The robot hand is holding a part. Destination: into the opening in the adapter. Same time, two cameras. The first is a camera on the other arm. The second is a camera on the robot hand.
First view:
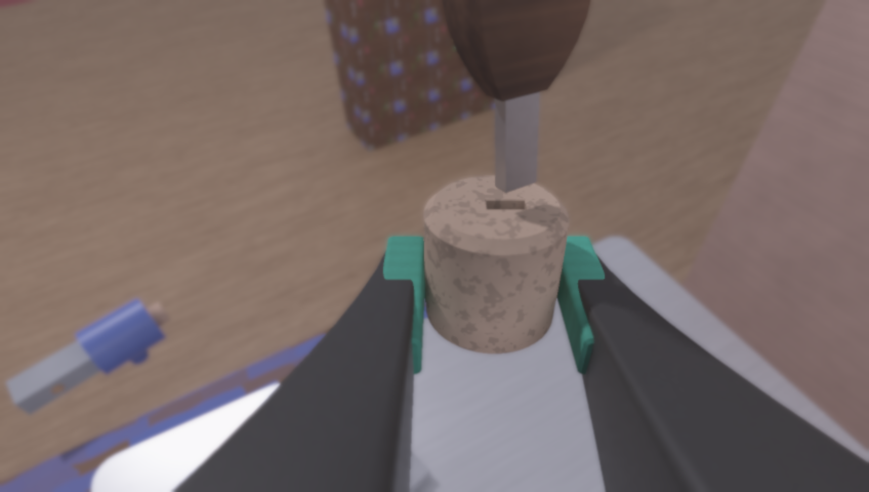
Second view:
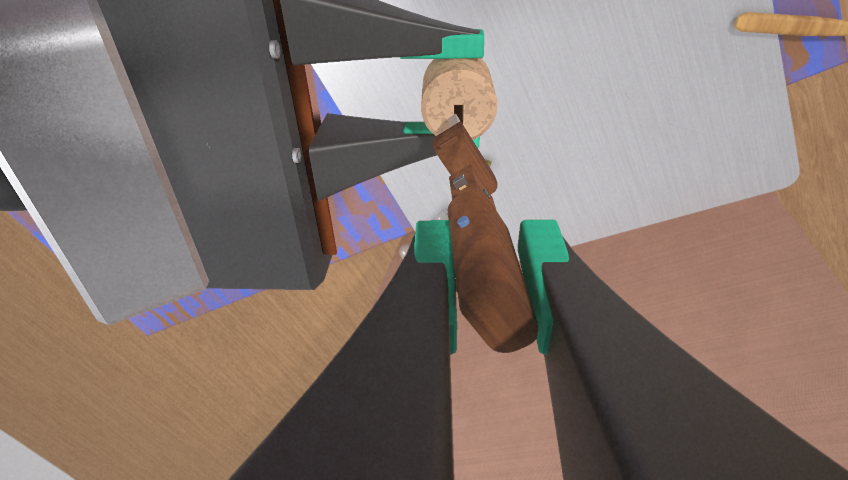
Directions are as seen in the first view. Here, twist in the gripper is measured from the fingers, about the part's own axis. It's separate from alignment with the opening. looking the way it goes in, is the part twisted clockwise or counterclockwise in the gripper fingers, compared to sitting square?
counterclockwise
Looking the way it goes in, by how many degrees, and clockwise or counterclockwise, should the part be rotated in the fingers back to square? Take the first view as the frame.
It should be rotated 32° clockwise back to square.
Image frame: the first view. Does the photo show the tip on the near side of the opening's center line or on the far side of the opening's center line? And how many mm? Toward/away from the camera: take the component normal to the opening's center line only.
0 mm
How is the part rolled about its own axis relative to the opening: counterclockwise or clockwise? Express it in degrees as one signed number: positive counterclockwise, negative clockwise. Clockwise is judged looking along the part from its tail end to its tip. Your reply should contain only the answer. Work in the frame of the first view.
31
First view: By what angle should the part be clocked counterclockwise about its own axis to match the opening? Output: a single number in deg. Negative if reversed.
-31
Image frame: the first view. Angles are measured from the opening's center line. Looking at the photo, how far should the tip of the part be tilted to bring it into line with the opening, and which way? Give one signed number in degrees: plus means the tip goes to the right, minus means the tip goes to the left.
-4°
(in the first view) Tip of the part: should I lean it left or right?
Left.
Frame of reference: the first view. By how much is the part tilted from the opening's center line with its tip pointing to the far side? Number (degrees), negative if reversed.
-2
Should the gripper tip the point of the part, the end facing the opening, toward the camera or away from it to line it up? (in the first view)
Away from it
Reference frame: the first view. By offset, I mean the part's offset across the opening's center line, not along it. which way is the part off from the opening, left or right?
right
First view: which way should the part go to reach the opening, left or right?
left
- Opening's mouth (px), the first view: (506, 204)
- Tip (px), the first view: (516, 185)
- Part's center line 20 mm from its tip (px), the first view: (517, 46)
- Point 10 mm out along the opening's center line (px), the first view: (511, 144)
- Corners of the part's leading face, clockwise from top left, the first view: (495, 187), (525, 177), (536, 182), (505, 193)
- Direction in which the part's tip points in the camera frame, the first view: [0.07, 0.85, 0.52]
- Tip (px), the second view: (457, 123)
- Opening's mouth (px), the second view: (458, 115)
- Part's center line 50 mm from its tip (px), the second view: (475, 208)
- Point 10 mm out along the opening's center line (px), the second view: (459, 129)
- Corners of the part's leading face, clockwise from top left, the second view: (448, 117), (455, 113), (465, 129), (458, 133)
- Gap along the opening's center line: 4 mm
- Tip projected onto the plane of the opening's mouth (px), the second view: (456, 118)
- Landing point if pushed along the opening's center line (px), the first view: (514, 206)
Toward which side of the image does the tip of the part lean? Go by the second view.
Left
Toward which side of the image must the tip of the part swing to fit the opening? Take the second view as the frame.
Right
